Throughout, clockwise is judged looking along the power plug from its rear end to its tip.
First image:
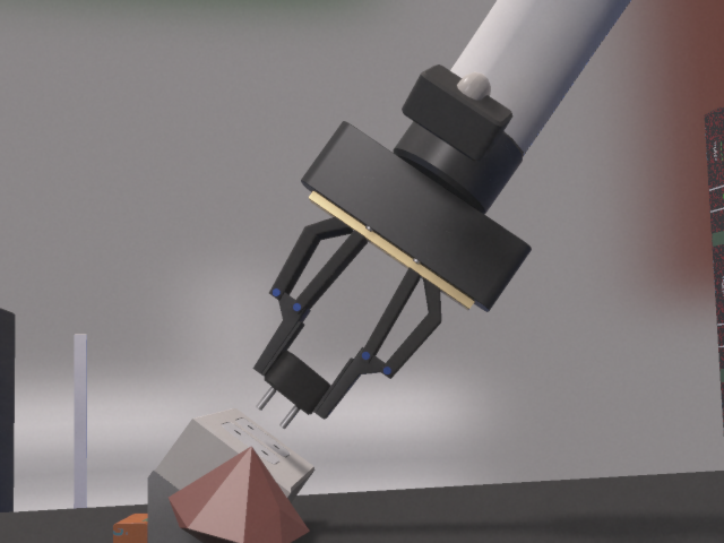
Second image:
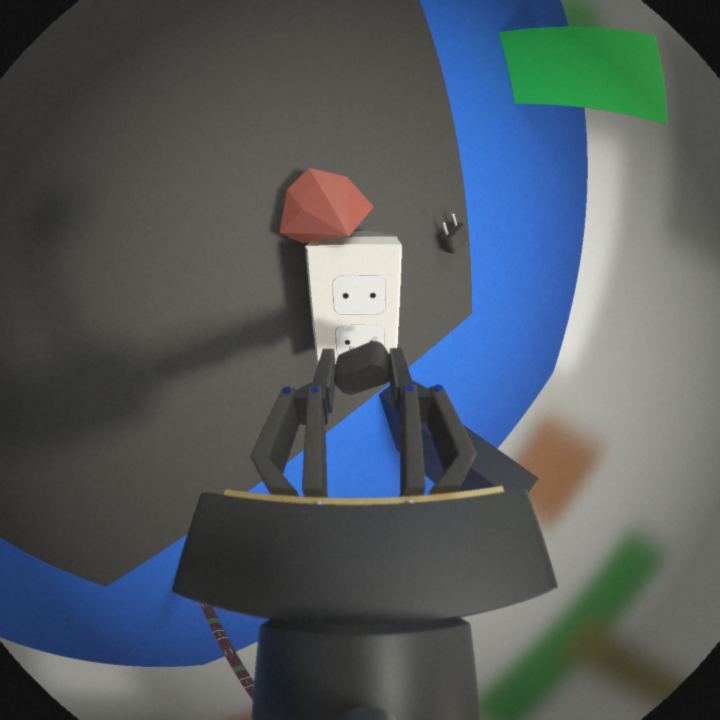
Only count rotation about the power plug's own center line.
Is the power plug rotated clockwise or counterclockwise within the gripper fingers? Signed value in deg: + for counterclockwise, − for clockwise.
28
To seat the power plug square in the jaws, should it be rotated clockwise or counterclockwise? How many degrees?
28 degrees clockwise
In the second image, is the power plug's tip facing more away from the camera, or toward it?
Away
